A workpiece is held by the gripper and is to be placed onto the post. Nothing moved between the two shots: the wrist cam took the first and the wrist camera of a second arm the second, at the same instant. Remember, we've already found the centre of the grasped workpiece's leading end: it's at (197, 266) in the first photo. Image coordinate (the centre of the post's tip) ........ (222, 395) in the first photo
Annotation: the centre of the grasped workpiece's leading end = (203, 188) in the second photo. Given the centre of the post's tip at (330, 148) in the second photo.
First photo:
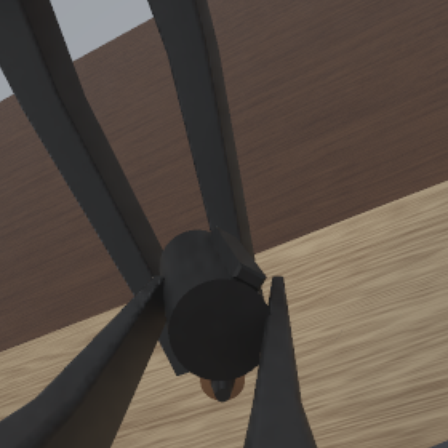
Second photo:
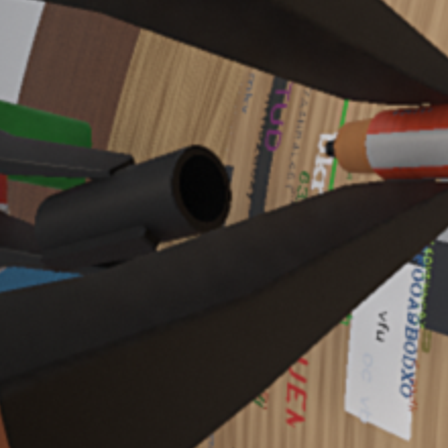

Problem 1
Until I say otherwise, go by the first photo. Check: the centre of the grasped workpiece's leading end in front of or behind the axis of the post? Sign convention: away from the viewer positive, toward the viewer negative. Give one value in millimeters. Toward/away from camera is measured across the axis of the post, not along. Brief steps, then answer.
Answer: The first photo: leading end at (197, 266), post at (222, 395)
The second photo: leading end at (203, 188), post at (330, 148)
Let g be the gap along the axis, d the offset away from the first photo's camera, and s the offset to the right in the first photo
s ≈ -5.8 mm
In the first photo it looks -26.1 mm out along the axis: 0.49 g + 0.87 d + 0.03 s = -26.1
In the second photo it looks 23.9 mm out along the axis: 0.7 g - 0.67 d - 0.25 s = 23.9
Solving: g = 2.3 mm, d = -31.1 mm
=> -31.1

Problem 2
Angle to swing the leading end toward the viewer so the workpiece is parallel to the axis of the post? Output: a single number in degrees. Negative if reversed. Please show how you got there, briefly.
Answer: Leading end at (197, 266)
50 mm back along its center line: (219, 325)
If it were straight, that would be at (190, 387)
The difference has a component of 58.7 px toward the viewer
At about 5.95 px/mm, that's 58.7 / 5.95 = 9.9 mm
Its rear end leans asin(9.9 / 50) = 11° that way, so its leading end points away from the viewer
=> 11

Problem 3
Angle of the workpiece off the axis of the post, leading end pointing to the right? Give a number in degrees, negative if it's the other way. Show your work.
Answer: Leading end at (197, 266)
50 mm back along its center line: (219, 325)
If it were straight, that would be at (190, 387)
The difference has a component of 28.2 px to the right
At about 6.69 px/mm, that's 28.2 / 6.69 = 4.2 mm
Its rear end leans asin(4.2 / 50) = 5° that way, so its leading end points to the left
=> -5

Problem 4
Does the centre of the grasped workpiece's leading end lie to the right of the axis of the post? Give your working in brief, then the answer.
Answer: Leading end at (197, 266), post at (222, 395)
Gap along the axis ≈ 2.3 mm
Pushed straight on, it lands at (197, 262)
Its miss has a component of 27.6 px to the left
Scale that way ≈ 4.72 px/mm
Offset = 27.6 / 4.72 = 5.8 mm
=> no

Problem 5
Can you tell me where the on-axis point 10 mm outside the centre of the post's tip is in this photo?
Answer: (223, 419)

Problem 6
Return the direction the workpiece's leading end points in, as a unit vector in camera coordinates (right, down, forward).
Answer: [-0.17, -0.19, 0.97]

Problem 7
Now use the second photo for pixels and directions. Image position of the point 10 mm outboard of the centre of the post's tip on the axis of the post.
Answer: (298, 151)

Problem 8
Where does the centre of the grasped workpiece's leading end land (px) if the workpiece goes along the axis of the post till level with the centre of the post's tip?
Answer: (210, 188)

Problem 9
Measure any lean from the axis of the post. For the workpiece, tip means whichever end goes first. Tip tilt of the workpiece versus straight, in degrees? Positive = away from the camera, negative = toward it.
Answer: +9°

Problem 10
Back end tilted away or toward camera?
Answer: toward
